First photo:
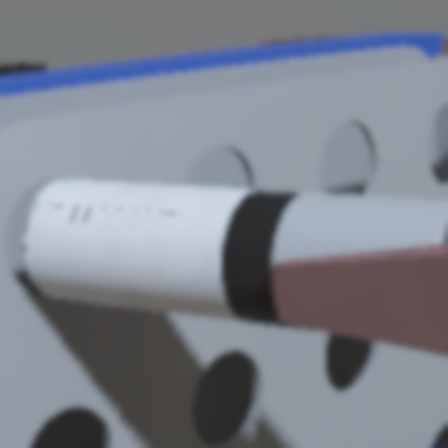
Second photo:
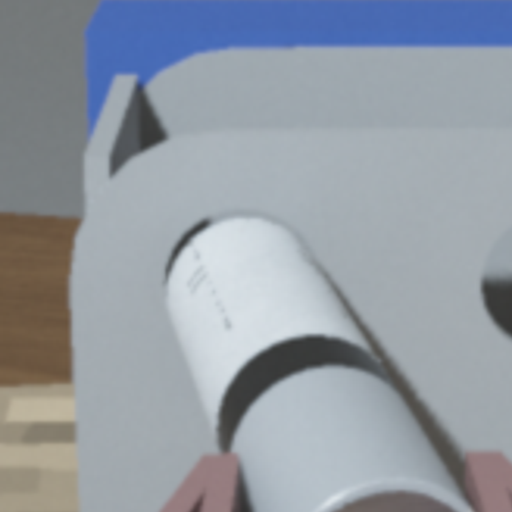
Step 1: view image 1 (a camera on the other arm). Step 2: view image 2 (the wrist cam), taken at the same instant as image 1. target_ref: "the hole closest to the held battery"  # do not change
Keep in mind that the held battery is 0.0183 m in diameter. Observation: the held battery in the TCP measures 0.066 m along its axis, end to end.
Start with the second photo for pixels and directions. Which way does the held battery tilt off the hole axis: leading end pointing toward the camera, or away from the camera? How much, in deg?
2 degrees away
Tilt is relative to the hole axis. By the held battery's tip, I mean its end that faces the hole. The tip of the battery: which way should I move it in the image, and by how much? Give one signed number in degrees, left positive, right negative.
-12°
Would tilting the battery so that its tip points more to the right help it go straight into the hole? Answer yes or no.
yes
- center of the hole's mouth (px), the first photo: (53, 237)
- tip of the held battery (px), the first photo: (60, 238)
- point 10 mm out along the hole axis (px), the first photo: (93, 245)
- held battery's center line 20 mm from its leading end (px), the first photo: (166, 248)
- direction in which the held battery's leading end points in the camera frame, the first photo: [-0.76, -0.07, 0.64]
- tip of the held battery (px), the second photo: (242, 289)
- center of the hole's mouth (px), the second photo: (243, 283)
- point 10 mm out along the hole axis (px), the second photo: (240, 317)
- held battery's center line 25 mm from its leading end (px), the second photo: (286, 378)
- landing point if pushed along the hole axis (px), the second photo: (243, 283)
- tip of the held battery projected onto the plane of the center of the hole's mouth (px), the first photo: (53, 237)
